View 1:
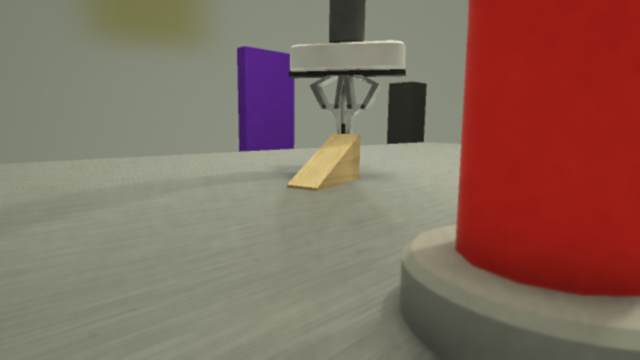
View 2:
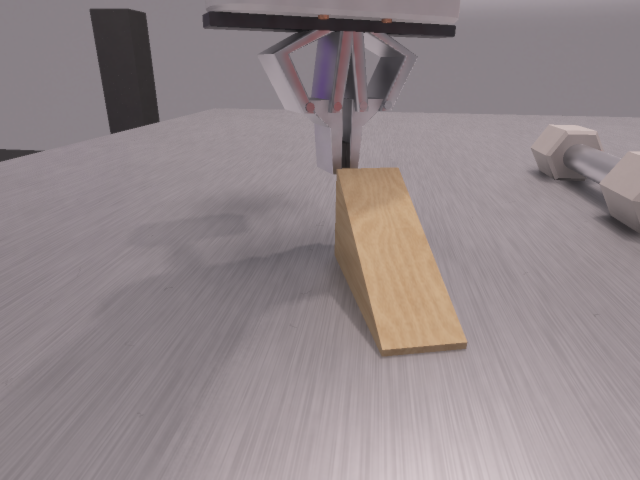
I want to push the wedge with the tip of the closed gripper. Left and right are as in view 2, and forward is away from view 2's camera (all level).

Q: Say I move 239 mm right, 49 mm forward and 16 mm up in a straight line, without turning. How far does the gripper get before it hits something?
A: All the way
